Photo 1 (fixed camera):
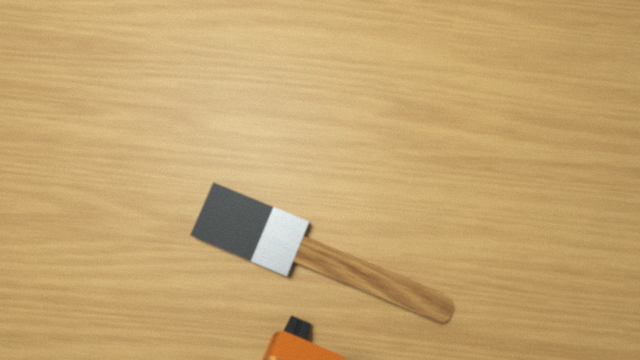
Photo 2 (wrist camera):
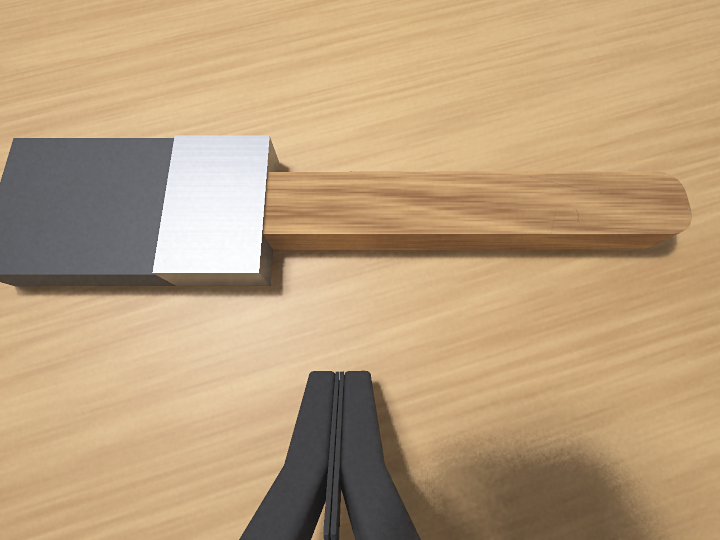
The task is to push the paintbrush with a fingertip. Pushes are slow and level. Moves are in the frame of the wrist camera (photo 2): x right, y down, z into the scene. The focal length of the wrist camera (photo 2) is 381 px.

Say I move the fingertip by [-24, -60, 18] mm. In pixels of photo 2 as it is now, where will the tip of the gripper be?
[261, 159]

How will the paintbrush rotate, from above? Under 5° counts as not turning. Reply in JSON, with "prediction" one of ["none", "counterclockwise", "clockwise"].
{"prediction": "none"}

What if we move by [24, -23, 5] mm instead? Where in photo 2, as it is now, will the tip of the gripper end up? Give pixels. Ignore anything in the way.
[435, 289]
